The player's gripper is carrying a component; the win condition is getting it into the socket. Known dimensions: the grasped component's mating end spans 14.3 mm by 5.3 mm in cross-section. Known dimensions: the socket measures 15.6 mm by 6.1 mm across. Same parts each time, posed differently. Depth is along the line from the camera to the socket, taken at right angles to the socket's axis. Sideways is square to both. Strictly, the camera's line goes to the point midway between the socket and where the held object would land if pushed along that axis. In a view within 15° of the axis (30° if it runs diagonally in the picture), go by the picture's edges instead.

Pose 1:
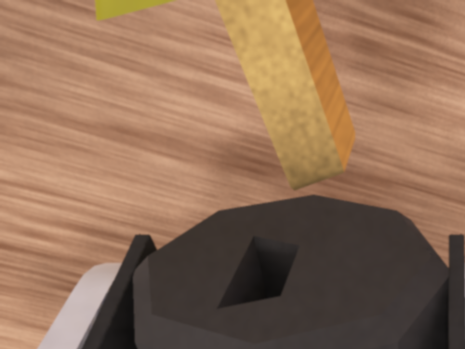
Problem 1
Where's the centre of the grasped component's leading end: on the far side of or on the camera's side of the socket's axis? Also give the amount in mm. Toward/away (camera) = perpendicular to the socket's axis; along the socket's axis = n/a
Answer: far side, 3 mm
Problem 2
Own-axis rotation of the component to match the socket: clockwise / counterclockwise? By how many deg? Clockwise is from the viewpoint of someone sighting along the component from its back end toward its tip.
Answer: 0°

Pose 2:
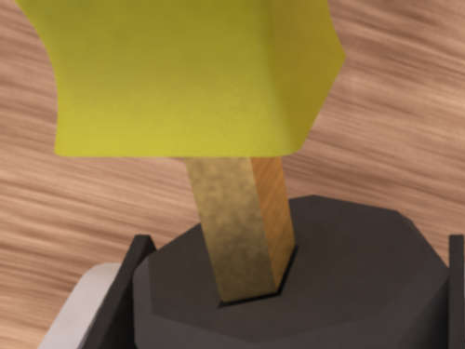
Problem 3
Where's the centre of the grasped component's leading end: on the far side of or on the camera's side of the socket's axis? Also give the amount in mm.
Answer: 0 mm
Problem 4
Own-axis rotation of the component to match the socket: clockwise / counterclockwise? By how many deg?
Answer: 0°

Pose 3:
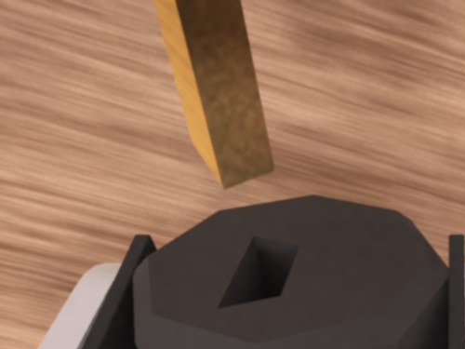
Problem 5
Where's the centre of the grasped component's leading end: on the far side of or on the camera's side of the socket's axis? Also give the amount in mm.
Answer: camera's side, 2 mm
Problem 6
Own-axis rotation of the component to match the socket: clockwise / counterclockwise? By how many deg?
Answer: clockwise, 29°

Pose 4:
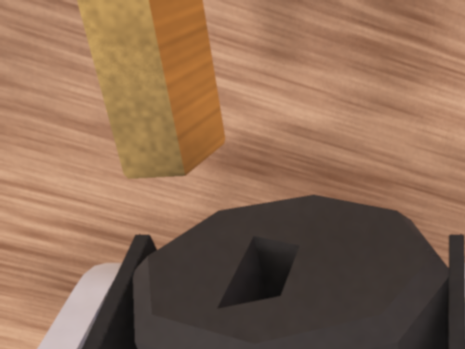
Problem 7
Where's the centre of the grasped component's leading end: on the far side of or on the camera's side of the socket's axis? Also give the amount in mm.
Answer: far side, 7 mm
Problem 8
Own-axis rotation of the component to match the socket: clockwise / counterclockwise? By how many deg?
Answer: counterclockwise, 7°

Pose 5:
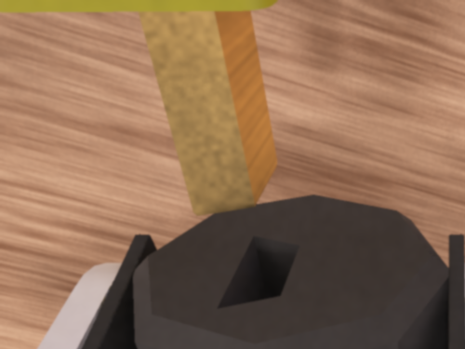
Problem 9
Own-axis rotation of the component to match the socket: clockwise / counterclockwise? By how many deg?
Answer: 0°

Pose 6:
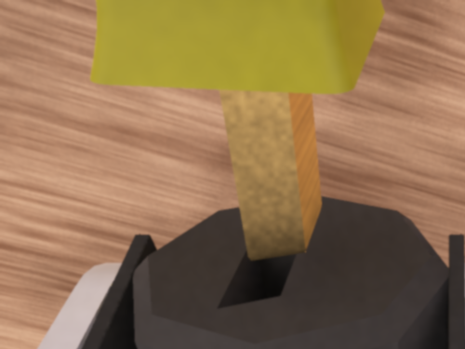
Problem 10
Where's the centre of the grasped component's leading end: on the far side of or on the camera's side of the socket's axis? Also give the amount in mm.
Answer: camera's side, 1 mm
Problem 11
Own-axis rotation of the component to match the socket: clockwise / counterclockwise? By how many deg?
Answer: 0°

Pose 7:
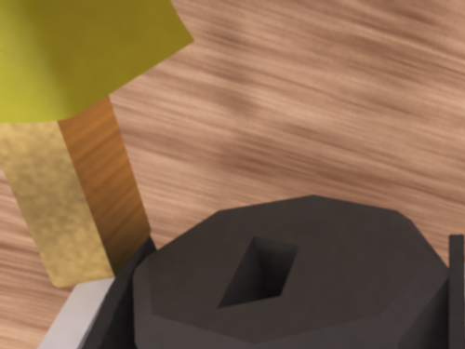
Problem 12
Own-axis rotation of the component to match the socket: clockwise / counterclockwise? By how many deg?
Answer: 0°

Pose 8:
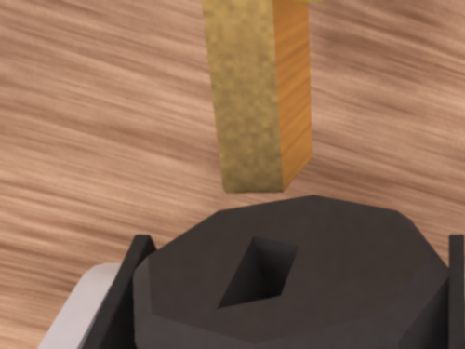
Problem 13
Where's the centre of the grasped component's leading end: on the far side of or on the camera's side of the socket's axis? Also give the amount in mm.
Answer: far side, 2 mm
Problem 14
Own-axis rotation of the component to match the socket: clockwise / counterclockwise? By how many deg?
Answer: counterclockwise, 6°
